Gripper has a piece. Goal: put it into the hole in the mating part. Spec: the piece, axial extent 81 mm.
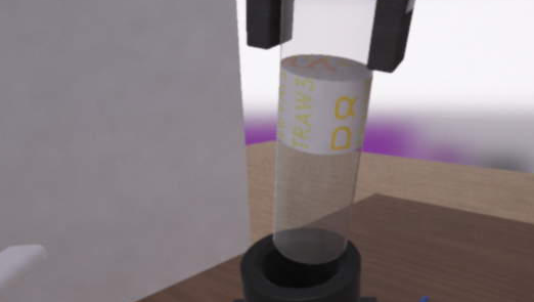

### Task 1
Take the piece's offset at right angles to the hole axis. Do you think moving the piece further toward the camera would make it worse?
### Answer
No

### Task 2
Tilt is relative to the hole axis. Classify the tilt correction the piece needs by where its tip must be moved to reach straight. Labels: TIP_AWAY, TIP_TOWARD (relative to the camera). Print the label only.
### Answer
TIP_TOWARD

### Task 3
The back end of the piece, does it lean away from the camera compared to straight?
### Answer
No

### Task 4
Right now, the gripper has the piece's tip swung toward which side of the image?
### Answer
Left

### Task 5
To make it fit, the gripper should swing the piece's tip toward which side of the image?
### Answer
Right

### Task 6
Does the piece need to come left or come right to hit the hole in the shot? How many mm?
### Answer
Left, 3.6 mm

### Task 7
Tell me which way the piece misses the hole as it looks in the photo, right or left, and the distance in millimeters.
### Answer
Right, 3.6 millimeters
